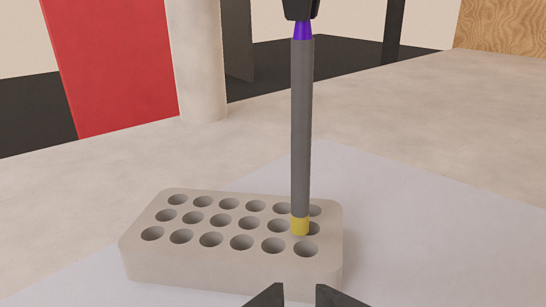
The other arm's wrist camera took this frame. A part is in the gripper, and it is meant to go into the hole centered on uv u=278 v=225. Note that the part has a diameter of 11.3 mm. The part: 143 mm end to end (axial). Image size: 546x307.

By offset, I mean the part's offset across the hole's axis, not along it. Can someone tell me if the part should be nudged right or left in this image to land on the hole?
It should be nudged left.
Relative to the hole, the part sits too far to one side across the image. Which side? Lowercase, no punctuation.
right
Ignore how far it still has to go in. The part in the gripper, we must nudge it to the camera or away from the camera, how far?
Away from the camera, 8 mm.
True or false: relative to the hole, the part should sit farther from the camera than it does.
True
